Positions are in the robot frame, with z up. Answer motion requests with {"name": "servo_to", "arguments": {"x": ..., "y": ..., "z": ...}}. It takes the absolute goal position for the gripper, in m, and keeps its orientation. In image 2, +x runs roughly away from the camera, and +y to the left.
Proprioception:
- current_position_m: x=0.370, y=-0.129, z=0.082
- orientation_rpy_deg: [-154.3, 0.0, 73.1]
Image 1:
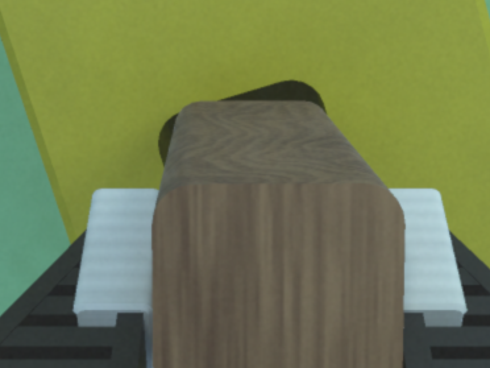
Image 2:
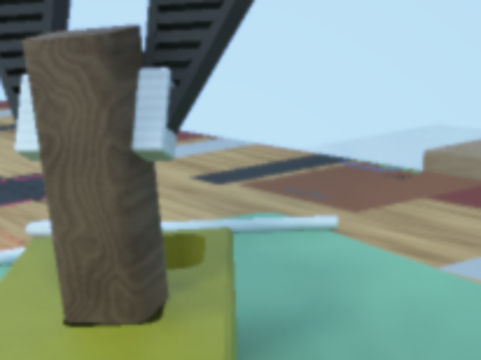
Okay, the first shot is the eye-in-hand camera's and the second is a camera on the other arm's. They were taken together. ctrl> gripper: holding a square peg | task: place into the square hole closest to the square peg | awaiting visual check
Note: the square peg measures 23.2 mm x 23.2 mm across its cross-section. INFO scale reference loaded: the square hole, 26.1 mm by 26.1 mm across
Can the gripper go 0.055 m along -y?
{"name": "servo_to", "arguments": {"x": 0.370, "y": -0.184, "z": 0.082}}
